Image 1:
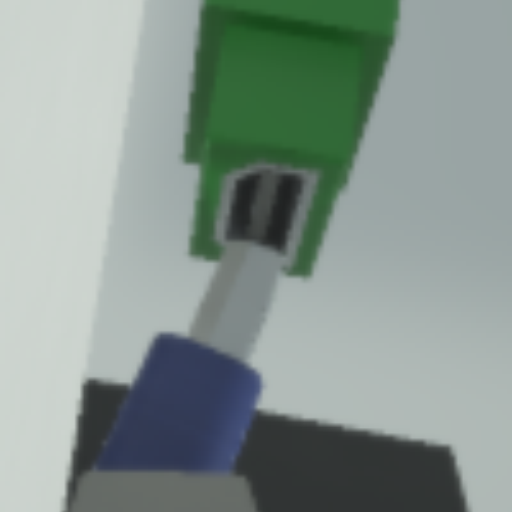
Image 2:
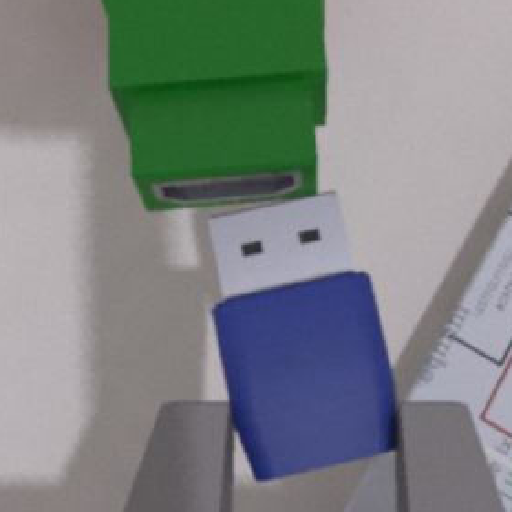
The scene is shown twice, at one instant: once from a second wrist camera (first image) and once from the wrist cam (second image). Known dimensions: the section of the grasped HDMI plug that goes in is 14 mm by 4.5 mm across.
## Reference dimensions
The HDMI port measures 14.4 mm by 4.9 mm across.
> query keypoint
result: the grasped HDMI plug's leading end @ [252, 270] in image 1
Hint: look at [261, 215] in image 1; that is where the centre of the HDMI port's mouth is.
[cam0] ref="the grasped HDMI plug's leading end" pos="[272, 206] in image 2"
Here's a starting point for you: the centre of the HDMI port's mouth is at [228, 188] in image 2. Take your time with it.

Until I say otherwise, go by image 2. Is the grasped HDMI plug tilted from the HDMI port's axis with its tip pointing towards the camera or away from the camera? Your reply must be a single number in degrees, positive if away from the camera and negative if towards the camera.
-13
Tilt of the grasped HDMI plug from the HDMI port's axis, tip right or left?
Left
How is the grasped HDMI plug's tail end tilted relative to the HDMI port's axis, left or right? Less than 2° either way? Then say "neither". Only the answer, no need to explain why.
Right
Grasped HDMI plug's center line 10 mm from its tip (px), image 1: [201, 387]
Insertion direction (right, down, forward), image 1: [0.18, -0.83, 0.52]
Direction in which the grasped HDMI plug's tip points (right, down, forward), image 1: [0.41, -0.83, 0.38]
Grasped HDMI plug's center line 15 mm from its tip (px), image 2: [301, 344]
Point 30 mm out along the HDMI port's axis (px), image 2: [246, 478]
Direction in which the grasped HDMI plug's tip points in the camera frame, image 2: [-0.21, -0.95, 0.22]
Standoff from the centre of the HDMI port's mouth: 2 mm
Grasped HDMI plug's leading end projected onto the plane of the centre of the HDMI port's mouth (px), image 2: [270, 184]
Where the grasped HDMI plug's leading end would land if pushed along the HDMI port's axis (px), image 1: [256, 242]
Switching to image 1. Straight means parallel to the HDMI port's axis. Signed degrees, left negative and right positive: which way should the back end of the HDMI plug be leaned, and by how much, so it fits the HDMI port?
+14°
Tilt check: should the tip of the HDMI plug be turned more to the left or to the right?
left
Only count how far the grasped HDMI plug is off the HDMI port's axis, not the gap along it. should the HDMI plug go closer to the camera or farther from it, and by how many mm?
closer to the camera, 5 mm
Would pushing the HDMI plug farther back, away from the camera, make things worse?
Yes
